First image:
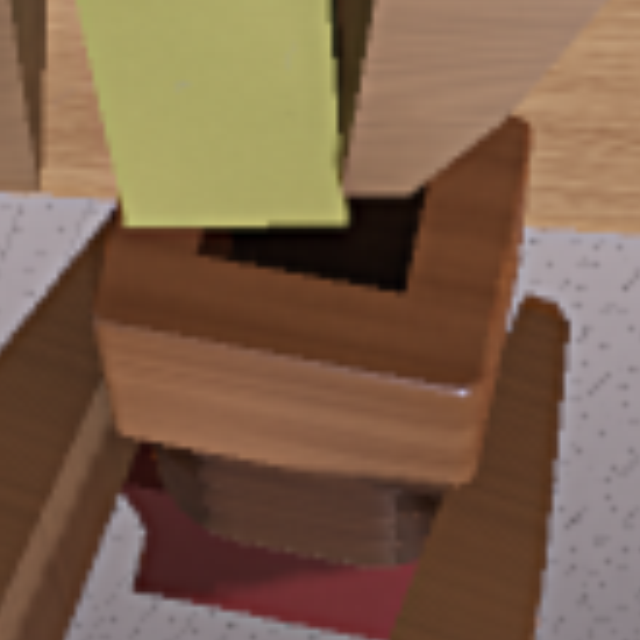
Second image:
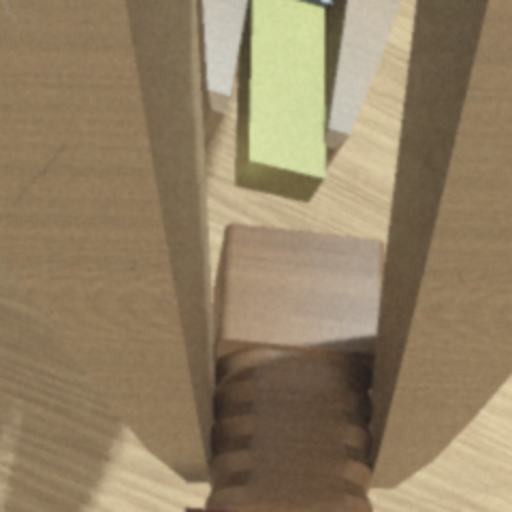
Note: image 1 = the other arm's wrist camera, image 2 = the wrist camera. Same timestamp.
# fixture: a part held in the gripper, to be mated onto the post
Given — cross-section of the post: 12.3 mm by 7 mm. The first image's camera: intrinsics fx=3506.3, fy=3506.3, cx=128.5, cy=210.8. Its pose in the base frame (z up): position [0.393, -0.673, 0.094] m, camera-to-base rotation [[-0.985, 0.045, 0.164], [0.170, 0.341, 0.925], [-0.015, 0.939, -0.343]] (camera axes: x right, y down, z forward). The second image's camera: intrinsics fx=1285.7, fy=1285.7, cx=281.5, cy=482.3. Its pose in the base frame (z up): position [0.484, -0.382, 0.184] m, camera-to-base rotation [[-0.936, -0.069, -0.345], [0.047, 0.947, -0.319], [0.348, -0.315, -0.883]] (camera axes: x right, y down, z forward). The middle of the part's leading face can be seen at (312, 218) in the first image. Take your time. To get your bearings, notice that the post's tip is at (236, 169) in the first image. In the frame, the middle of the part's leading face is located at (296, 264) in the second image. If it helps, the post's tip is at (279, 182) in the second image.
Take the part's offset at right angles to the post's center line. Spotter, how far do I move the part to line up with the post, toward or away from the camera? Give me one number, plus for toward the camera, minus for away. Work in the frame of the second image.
+3.5 mm
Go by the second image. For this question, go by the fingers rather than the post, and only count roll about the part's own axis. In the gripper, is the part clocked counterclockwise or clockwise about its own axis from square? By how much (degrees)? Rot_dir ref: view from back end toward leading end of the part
8 degrees clockwise
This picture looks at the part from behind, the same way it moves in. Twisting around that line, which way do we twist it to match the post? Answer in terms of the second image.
Clockwise.
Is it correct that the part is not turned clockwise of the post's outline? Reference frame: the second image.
Yes
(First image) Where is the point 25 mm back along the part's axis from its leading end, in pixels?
(318, 366)
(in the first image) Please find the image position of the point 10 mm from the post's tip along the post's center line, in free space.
(246, 237)
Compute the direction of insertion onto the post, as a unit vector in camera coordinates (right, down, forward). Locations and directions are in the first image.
[-0.09, -0.39, -0.91]
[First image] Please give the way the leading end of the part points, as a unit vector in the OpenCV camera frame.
[-0.06, -0.39, -0.92]
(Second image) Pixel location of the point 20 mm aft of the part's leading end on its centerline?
(293, 380)
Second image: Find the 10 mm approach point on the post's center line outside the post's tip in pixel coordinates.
(278, 237)
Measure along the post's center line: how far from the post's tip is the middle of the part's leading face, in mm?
12.6 mm
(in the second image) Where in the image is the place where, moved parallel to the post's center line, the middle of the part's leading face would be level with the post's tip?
(297, 195)
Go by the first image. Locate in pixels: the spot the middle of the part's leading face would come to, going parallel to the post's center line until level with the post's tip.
(303, 131)
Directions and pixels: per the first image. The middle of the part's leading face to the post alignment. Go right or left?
left
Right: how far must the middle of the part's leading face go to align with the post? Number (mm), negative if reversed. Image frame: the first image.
-4.0
